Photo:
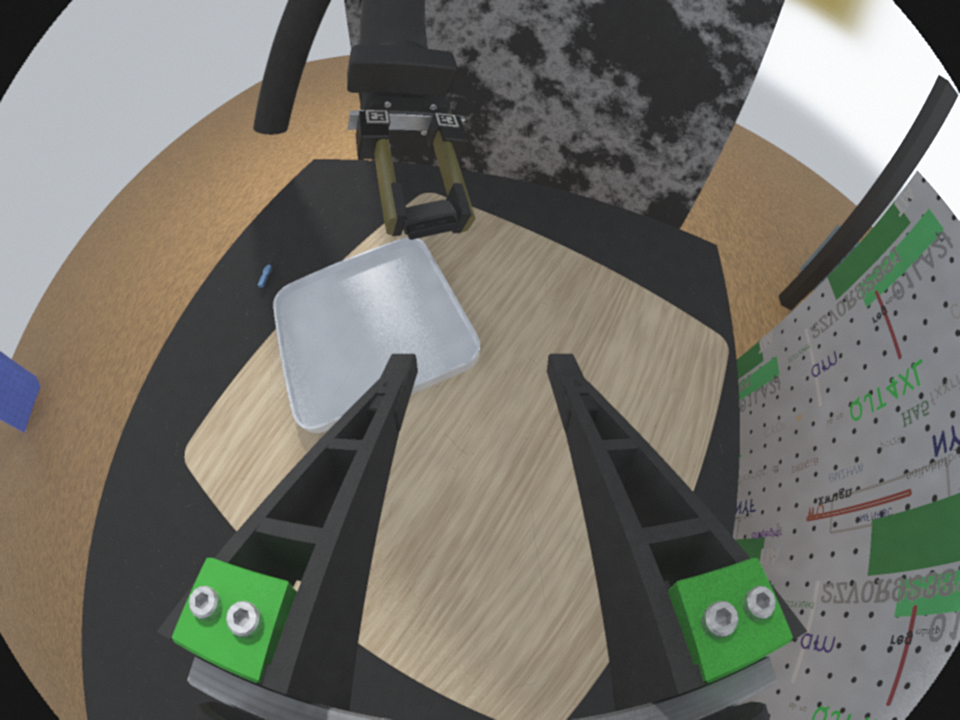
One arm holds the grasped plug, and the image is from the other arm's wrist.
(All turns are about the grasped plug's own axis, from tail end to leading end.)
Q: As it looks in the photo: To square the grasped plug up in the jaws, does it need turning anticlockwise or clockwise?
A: clockwise
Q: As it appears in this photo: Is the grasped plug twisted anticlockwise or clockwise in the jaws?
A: anticlockwise
